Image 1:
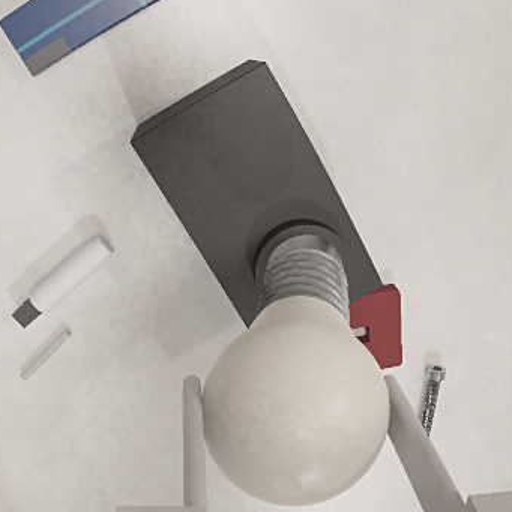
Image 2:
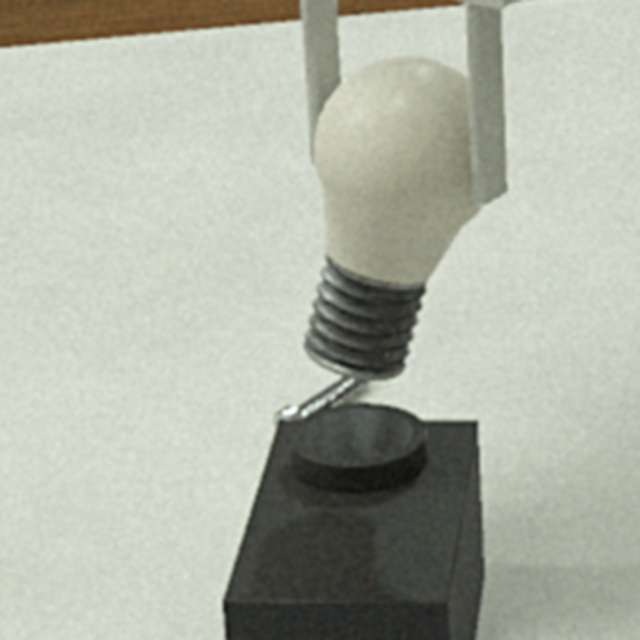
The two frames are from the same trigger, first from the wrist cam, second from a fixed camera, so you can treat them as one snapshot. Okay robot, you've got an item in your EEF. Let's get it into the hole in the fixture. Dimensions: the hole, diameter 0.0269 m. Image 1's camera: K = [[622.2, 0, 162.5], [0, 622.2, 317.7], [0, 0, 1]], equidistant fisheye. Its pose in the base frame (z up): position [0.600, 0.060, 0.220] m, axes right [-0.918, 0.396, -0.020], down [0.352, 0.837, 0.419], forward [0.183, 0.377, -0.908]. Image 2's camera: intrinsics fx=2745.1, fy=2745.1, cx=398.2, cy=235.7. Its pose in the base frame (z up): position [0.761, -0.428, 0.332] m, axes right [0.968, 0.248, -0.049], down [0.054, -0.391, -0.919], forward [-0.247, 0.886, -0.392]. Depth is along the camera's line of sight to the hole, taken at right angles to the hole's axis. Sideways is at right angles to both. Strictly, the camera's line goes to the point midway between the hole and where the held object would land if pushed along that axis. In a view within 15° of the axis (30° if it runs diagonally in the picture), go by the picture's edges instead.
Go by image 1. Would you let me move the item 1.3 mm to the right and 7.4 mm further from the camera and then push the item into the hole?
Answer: Not yet. Tilt the item's back end 16° to the right and 5° nearer to the camera, pivoting on its leading end. Then make that move, and push it straight in.
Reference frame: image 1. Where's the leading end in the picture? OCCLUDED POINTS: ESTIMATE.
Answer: [305, 283]
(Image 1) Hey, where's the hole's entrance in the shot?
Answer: [304, 273]
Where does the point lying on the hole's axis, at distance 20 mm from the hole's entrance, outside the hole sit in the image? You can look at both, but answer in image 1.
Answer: [316, 296]
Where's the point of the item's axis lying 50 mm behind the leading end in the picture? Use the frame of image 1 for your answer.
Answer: [296, 399]
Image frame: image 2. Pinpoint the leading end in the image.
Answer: [353, 358]
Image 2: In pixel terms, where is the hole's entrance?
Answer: [357, 433]
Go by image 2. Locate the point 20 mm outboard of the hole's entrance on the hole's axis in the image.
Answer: [352, 359]
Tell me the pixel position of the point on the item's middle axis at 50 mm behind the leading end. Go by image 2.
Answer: [404, 166]
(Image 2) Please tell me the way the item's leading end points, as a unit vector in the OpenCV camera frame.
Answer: [-0.24, 0.91, 0.34]
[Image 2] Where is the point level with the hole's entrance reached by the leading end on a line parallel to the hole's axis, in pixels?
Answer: [358, 447]
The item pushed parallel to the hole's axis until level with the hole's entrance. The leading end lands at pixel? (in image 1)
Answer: [291, 256]
